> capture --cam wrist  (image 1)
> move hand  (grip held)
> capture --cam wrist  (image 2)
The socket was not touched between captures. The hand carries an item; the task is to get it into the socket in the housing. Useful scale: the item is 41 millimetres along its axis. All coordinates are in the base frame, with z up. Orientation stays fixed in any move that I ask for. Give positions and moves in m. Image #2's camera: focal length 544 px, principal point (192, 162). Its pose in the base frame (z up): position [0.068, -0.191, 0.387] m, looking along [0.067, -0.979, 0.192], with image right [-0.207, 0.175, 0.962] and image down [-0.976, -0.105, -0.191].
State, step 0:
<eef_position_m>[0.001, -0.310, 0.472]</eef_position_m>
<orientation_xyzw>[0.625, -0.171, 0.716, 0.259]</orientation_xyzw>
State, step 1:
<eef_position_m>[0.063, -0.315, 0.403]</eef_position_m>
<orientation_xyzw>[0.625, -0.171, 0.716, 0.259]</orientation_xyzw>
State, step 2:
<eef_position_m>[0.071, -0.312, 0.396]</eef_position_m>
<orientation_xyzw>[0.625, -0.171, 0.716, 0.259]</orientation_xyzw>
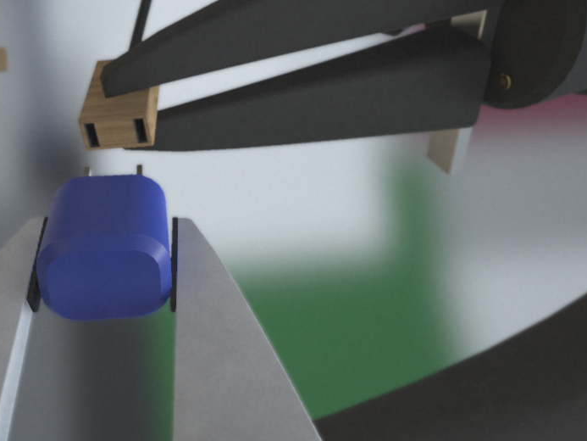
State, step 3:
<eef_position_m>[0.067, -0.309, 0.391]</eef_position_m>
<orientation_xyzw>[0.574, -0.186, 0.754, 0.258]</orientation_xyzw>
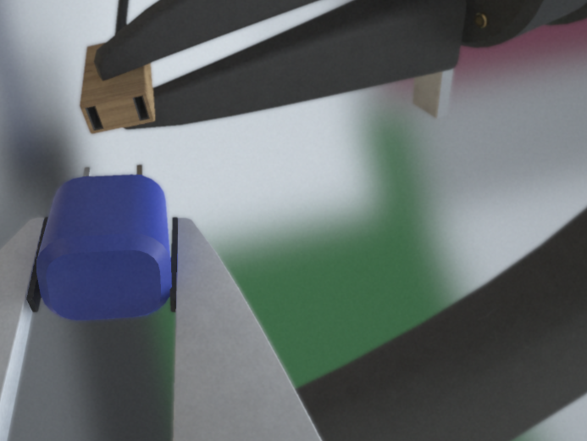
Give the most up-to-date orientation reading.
[0.574, -0.186, 0.754, 0.258]
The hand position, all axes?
[0.067, -0.309, 0.391]
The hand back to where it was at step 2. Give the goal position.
[0.071, -0.312, 0.396]
